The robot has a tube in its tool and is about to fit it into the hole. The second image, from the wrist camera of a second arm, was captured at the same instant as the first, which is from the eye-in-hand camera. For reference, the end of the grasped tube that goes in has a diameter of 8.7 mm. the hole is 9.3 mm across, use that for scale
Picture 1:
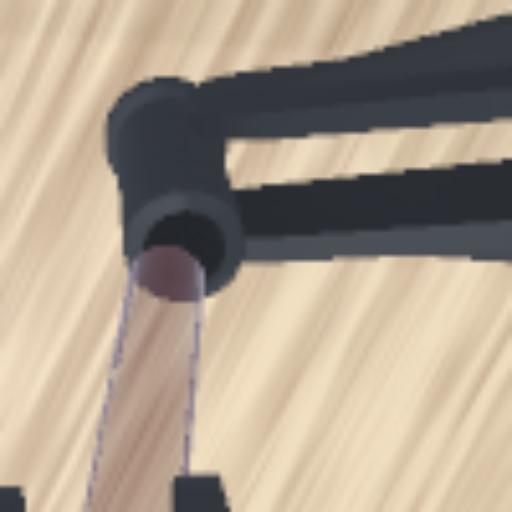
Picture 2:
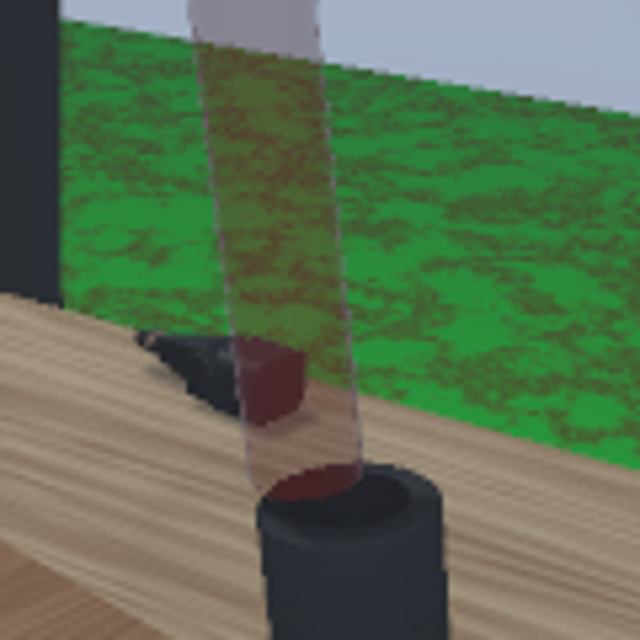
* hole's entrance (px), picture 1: (184, 248)
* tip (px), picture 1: (166, 276)
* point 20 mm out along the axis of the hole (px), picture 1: (197, 327)
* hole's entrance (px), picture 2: (348, 499)
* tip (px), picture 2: (307, 482)
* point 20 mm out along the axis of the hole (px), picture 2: (325, 237)
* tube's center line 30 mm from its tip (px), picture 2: (260, 73)
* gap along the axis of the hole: 0.6 mm
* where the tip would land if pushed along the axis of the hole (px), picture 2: (308, 489)
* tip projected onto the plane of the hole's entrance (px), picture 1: (166, 274)
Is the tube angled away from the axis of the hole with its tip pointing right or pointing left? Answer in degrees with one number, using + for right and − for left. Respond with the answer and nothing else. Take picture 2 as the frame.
1
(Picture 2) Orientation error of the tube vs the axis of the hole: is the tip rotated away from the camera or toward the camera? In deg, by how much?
toward, 7 degrees
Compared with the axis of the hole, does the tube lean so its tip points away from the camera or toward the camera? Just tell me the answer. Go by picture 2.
toward
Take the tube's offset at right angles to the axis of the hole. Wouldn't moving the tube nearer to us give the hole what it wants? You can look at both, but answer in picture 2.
Yes
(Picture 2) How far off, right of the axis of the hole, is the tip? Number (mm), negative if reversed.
-2.9
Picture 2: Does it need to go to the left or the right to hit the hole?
right
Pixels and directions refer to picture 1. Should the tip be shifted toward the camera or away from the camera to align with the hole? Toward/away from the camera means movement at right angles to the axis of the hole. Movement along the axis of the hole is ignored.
toward
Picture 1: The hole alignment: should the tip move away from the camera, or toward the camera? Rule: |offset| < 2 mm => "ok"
toward
